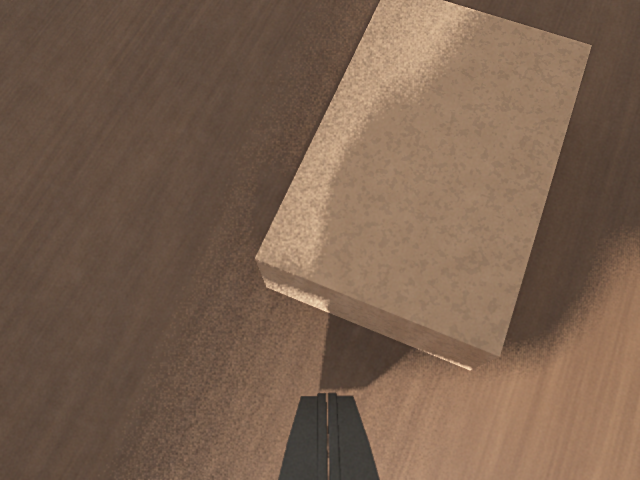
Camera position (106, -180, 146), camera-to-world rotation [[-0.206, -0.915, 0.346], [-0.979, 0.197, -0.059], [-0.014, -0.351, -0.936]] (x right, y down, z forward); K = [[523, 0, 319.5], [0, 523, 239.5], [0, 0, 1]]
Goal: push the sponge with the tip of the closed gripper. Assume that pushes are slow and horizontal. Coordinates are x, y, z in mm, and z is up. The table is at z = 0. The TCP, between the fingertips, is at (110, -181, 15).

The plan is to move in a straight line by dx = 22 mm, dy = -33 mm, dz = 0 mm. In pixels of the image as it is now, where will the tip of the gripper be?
(435, 300)

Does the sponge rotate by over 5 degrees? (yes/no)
yes

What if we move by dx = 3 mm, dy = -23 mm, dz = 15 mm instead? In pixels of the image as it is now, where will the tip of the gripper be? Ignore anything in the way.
(428, 379)

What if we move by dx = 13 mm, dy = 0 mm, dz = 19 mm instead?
(314, 353)

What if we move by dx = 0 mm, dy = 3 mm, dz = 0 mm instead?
(314, 421)

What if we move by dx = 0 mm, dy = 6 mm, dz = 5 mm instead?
(300, 423)
